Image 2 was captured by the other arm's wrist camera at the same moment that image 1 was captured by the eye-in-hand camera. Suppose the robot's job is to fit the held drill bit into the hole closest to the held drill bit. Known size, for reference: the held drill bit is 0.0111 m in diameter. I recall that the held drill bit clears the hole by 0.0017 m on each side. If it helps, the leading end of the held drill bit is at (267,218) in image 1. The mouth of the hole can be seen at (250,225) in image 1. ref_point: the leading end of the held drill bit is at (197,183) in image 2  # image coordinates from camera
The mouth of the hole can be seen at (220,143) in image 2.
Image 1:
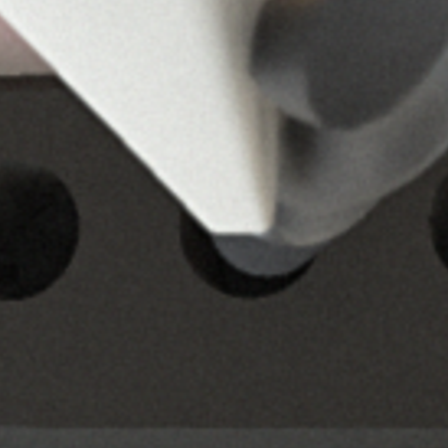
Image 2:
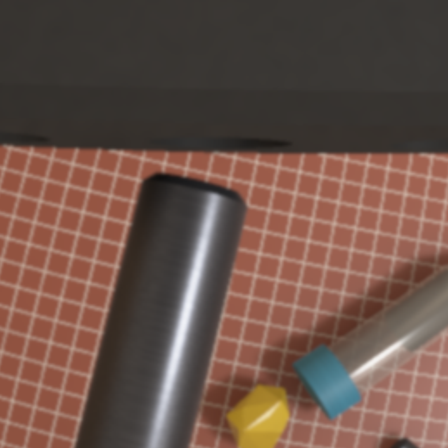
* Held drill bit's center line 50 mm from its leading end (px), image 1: (308,149)
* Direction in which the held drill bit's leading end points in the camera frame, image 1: [-0.11, 0.09, 0.99]
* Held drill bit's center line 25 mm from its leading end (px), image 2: (137,422)
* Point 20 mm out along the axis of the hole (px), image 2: (217,339)
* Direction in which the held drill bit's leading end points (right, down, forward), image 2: [0.23, -0.93, 0.29]
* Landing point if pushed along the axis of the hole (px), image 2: (198,143)
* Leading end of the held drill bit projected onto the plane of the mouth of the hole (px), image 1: (274,225)
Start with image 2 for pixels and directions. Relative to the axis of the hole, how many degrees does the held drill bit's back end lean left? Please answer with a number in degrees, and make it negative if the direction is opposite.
13
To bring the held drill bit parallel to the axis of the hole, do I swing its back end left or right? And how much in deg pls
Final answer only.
Right, 13°
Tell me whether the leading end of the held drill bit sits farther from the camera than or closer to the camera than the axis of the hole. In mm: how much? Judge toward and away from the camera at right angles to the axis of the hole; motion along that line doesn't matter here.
0.0 mm
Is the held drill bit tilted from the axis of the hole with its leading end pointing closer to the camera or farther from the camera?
Farther
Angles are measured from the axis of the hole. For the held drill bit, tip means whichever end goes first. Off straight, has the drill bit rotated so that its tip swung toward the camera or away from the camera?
Away from the camera
